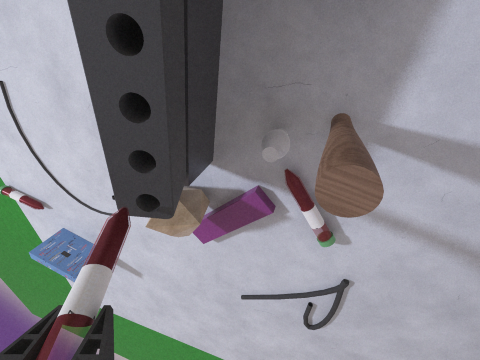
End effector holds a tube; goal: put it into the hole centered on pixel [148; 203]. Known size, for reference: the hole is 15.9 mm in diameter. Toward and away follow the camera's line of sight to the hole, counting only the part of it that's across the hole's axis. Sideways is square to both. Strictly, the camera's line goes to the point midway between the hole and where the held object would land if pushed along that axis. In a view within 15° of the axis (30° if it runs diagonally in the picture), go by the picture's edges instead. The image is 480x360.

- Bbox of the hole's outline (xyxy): [135, 193, 160, 212]
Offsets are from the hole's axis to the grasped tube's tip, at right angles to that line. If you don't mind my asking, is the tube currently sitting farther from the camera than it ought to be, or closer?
farther
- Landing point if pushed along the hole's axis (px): (128, 203)
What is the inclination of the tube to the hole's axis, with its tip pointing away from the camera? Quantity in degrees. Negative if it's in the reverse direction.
-1
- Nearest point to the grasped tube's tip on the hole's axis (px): (145, 207)
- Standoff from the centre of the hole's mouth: 4.5 mm
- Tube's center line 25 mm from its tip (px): (111, 240)
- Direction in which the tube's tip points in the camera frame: [-0.07, -0.62, 0.78]
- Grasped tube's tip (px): (125, 208)
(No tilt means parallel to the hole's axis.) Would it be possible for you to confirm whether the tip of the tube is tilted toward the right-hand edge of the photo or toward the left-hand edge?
It is tilted toward the left-hand edge.
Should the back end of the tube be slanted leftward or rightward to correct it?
It should be slanted leftward.
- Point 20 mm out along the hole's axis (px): (136, 225)
